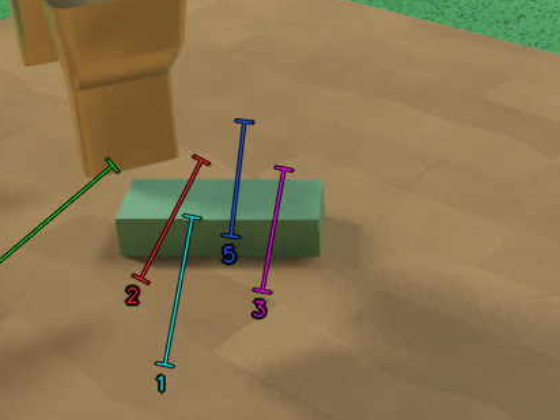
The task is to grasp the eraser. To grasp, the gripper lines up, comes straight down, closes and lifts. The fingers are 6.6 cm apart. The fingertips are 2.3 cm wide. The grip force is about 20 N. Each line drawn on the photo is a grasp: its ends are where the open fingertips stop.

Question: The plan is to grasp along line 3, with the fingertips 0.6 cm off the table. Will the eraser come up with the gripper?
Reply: Yes.
